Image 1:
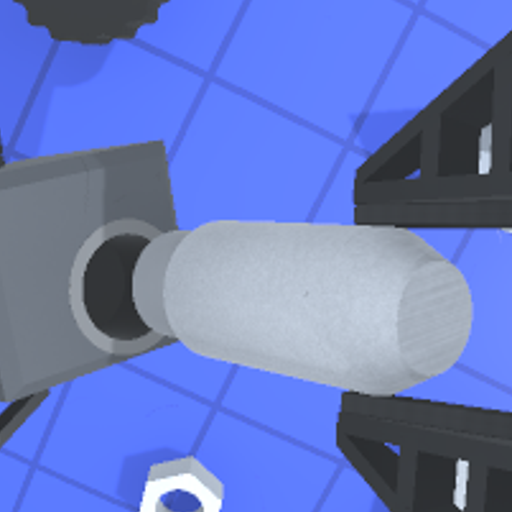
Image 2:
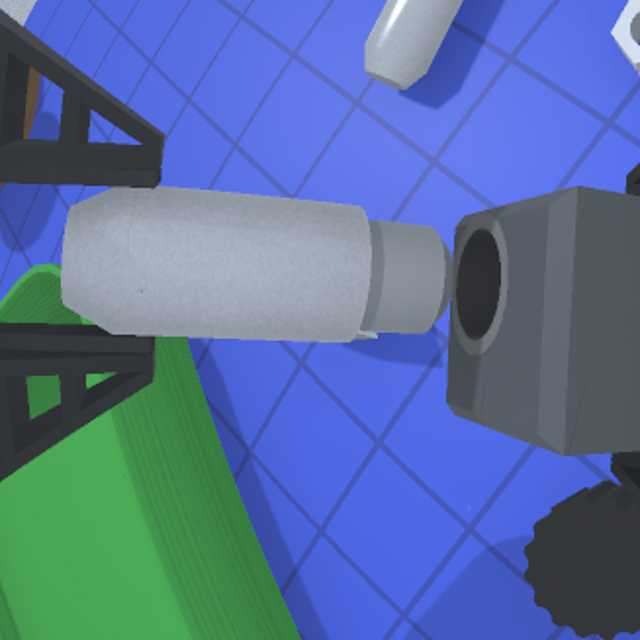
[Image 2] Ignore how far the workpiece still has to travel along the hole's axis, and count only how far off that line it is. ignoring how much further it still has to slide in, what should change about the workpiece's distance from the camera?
make it closer
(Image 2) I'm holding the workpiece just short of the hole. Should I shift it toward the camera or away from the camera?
I should shift it toward the camera.
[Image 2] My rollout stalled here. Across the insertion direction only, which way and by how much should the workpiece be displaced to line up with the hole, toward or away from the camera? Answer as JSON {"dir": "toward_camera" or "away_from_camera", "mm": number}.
{"dir": "toward_camera", "mm": 5}
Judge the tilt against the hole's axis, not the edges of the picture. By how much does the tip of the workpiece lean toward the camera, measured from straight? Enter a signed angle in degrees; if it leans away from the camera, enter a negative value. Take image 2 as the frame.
-3°
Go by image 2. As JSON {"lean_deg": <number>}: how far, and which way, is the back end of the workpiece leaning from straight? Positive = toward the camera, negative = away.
{"lean_deg": 3}
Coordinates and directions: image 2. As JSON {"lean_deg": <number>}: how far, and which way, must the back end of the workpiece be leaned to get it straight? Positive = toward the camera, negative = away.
{"lean_deg": -3}
